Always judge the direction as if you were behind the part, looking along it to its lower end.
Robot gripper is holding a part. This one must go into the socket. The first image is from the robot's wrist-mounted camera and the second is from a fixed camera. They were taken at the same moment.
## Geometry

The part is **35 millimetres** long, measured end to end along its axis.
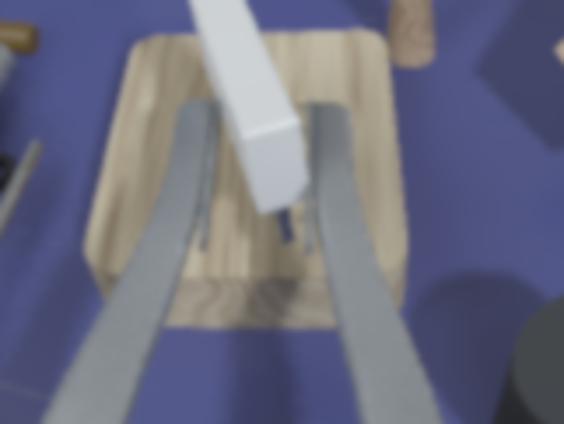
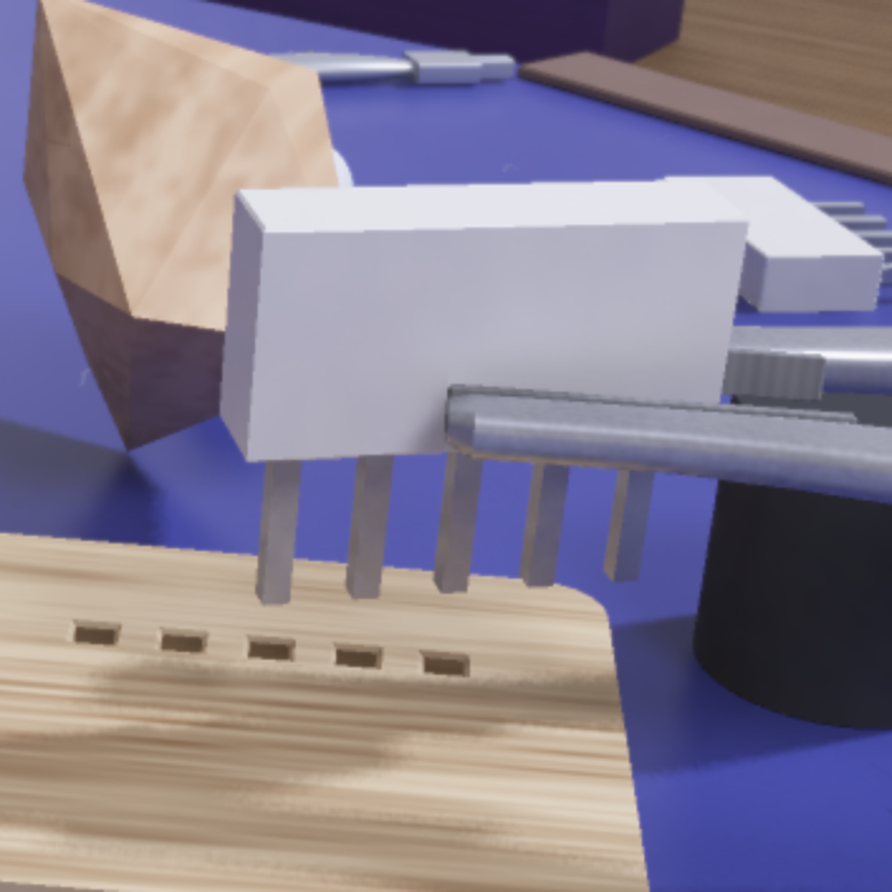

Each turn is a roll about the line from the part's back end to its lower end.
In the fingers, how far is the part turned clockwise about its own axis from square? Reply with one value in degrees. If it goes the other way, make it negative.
-18
